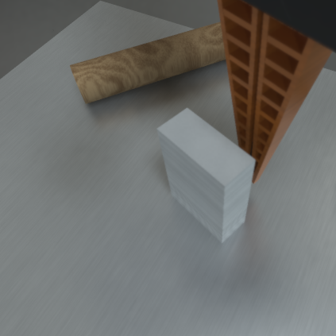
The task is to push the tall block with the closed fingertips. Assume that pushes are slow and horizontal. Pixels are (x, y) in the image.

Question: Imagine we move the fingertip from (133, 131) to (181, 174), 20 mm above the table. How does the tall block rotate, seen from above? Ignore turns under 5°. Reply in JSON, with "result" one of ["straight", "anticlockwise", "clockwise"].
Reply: {"result": "straight"}
